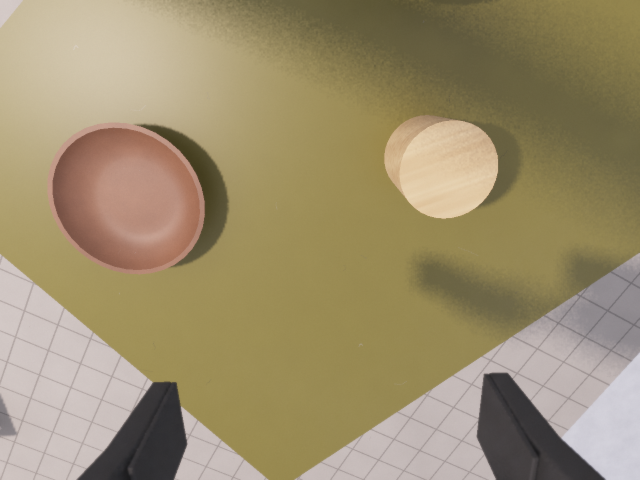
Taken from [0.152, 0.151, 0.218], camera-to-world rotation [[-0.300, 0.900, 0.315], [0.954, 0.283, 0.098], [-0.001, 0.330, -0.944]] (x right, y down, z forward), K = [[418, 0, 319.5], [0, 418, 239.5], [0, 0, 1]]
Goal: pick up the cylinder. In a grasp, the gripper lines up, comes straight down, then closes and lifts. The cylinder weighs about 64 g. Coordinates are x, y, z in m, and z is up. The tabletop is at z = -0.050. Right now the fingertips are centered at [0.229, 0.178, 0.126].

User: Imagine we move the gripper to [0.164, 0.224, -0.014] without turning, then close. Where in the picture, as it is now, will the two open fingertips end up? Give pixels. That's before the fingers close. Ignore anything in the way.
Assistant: [366, 161] and [513, 156]

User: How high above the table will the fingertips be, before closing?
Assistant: 0.036 m

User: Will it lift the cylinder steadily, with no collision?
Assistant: Yes

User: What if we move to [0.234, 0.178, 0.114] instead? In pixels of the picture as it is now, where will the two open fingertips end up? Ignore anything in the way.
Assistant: [192, 400] and [459, 392]

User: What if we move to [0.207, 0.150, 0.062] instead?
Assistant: [172, 238] and [377, 232]
